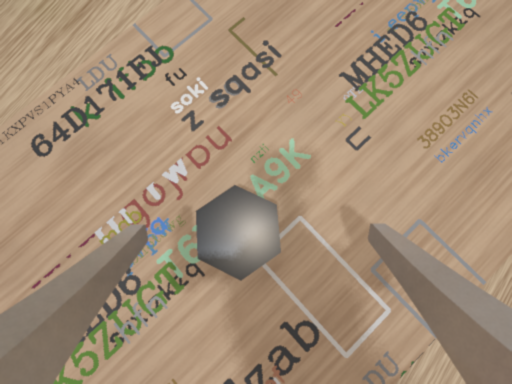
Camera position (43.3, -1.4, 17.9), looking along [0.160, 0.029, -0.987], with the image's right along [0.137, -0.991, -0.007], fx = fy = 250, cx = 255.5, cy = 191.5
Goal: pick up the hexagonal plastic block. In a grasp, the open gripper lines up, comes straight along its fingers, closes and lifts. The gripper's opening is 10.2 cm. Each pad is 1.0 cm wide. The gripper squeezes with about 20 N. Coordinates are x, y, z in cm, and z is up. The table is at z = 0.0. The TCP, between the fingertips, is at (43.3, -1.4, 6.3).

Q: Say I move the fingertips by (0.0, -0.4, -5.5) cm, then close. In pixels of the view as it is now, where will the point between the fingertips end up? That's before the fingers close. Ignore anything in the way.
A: (262, 233)

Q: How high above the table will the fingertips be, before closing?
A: 0.8 cm

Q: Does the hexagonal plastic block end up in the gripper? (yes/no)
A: yes
